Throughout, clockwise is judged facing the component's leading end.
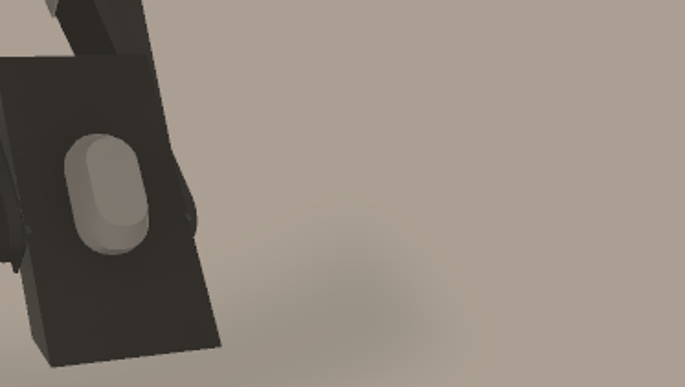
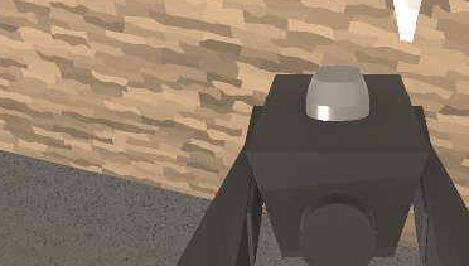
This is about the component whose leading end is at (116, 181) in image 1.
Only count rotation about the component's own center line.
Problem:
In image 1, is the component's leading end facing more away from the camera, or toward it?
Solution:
toward
